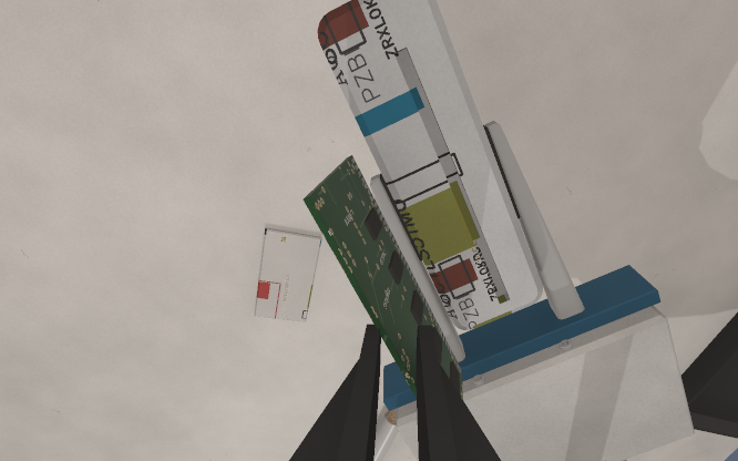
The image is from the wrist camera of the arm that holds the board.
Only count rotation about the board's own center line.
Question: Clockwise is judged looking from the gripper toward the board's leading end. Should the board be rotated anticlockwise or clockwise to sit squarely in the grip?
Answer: Clockwise
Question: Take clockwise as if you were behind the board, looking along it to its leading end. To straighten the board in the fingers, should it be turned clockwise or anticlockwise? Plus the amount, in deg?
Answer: Clockwise, 28°
